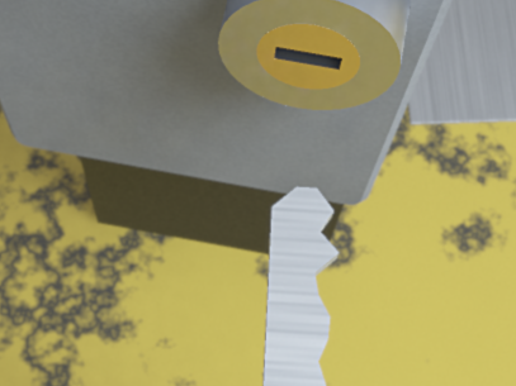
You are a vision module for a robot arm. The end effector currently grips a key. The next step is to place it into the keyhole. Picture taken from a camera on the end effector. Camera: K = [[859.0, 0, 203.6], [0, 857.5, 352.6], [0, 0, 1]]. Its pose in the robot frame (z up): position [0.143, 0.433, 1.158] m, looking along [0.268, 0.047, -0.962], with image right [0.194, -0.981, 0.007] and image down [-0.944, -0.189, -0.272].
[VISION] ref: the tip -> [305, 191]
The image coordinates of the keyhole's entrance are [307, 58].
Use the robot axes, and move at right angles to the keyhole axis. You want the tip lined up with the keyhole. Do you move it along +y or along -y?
+y
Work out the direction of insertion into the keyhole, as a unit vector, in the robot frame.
[1.00, 0.00, 0.00]
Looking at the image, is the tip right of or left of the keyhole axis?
Right
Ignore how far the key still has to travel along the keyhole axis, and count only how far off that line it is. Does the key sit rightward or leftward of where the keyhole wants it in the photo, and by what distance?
Rightward, 3 mm
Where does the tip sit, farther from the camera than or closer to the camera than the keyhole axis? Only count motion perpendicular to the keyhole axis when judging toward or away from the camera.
Closer
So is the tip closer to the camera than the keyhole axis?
Yes
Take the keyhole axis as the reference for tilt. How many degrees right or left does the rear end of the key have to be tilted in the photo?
8° left.
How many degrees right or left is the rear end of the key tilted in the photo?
8° right.
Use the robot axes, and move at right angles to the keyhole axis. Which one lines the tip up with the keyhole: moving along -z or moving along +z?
-z
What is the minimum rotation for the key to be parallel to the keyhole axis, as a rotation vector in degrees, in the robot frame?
[0, 0, -7]
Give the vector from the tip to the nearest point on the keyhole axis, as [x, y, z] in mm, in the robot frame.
[0.0, 2.9, -3.9]
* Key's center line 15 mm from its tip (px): [302, 300]
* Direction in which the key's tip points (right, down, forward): [0.06, -0.96, 0.28]
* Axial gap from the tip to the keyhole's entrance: 22 mm
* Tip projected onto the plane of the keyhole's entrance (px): [332, 44]
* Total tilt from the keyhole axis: 8°
